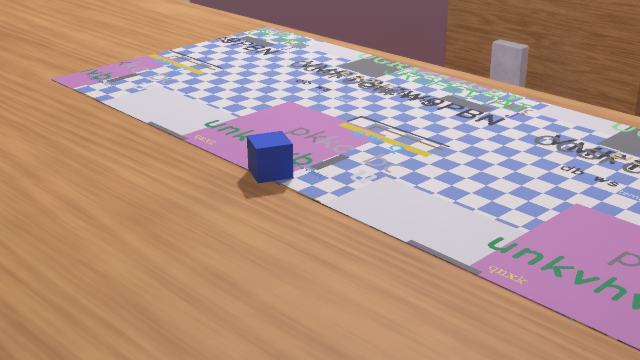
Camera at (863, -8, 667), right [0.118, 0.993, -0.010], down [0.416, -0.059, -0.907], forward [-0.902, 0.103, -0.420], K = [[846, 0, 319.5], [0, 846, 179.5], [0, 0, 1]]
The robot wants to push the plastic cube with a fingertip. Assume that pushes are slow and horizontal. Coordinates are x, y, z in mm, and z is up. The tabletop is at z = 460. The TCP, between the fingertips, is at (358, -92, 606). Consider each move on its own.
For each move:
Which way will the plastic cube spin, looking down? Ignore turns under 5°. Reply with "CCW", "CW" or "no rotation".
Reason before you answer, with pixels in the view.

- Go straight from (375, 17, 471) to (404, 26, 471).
Center of mass: (270, 156)
Path: (271, 137) to (289, 154)
Looking along the push, its line passes 11 mm left of the center of mass.
Pushing on the left turns it clockwise.
Answer: CW

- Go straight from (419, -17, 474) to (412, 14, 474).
Center of mass: (270, 156)
Path: (215, 163) to (269, 156)
Looking along the push, its line passes 6 mm right of the center of mass.
Pushing on the right turns it counterclockwise.
Answer: CCW
